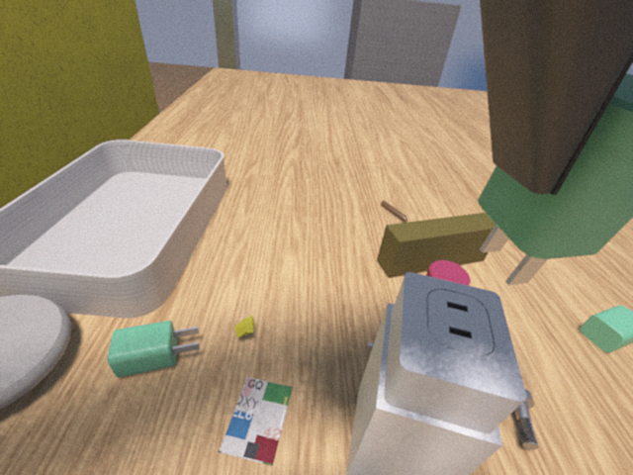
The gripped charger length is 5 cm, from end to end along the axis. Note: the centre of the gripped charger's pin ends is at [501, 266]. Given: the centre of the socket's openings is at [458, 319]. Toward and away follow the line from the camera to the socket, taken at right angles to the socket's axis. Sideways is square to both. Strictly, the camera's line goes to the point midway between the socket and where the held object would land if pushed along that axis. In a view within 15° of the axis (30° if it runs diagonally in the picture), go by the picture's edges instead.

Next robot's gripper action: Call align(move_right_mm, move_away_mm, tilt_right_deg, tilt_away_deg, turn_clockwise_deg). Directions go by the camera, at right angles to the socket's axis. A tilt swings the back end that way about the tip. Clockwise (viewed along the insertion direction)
align(-3.1, 7.1, -4, 3, 27)

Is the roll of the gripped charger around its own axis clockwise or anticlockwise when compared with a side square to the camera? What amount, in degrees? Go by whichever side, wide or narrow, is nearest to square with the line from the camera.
34 deg clockwise

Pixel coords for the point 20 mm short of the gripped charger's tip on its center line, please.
[541, 213]

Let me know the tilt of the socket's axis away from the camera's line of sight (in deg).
46

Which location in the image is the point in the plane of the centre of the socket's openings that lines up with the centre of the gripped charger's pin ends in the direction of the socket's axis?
[460, 335]
